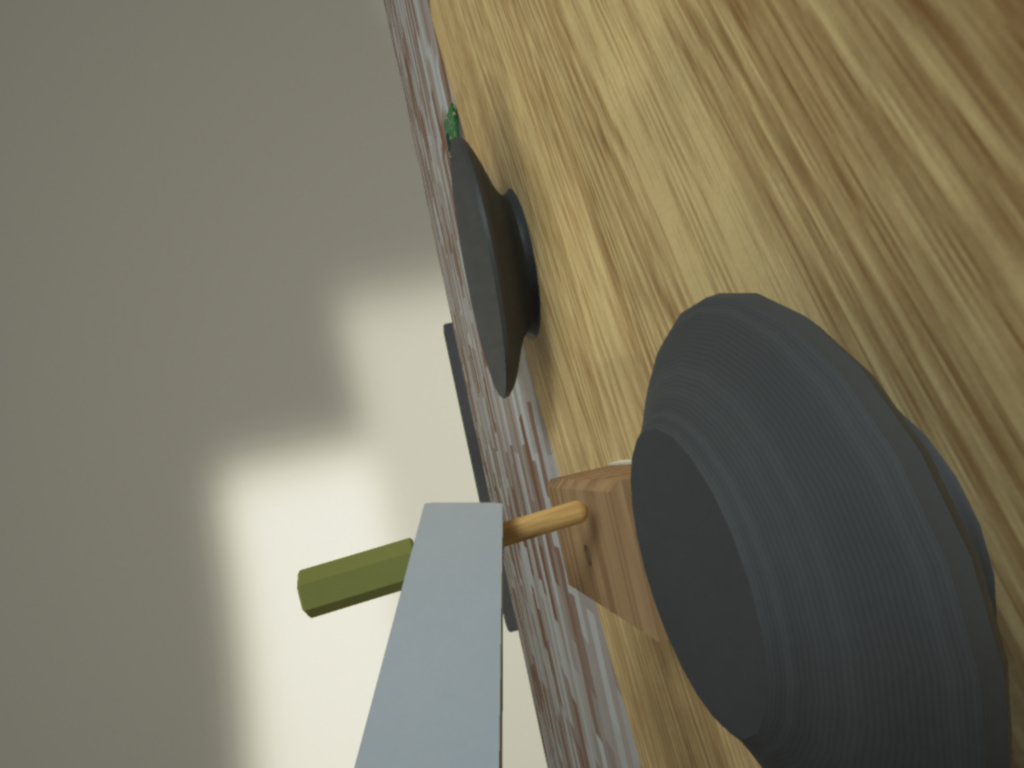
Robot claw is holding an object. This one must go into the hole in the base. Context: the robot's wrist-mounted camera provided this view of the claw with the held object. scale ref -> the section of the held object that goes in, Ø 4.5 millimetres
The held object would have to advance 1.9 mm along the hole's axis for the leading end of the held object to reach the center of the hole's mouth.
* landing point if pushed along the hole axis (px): (596, 506)
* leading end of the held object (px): (587, 509)
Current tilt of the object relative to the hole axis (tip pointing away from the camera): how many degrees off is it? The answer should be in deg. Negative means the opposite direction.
-3
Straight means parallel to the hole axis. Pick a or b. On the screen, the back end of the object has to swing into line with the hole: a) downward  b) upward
b
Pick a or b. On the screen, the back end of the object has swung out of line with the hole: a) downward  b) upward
a
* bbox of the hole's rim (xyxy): [583, 544, 591, 566]
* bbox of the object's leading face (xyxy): [585, 503, 589, 514]
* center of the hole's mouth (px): (587, 555)
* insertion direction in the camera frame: [0.96, -0.19, 0.18]
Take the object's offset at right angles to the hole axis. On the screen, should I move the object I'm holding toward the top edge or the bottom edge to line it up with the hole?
bottom
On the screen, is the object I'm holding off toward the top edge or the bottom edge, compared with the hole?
top
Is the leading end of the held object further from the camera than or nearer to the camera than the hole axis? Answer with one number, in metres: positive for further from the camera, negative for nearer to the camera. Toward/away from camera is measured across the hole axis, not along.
-0.016
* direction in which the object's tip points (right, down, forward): [0.96, -0.25, 0.15]
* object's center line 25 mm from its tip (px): (464, 546)
